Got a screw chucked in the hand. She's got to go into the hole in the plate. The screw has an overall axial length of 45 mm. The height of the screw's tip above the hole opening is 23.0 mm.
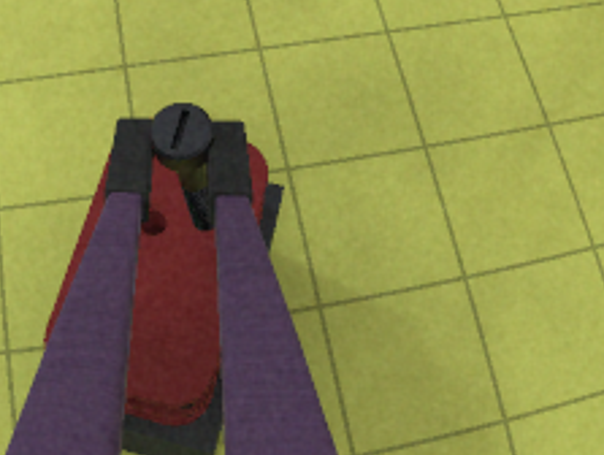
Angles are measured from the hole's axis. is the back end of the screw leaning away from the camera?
no
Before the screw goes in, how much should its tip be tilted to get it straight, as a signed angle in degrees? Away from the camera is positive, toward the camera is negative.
-2°
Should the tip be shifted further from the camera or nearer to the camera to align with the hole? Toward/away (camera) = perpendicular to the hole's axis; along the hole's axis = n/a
further
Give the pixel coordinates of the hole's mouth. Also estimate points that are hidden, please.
(153, 220)
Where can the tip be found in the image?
(205, 219)
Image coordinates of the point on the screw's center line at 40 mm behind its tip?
(184, 142)
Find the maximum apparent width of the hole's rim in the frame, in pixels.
27 px
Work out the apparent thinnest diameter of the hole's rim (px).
25 px
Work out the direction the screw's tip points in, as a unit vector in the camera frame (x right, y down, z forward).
[0.09, 0.52, 0.85]
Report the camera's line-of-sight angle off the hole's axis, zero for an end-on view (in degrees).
23°
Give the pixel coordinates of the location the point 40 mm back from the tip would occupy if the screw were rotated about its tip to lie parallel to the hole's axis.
(208, 134)
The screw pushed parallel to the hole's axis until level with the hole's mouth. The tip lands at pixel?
(204, 255)
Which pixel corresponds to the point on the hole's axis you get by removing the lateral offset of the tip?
(149, 181)
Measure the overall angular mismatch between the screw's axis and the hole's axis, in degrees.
7°
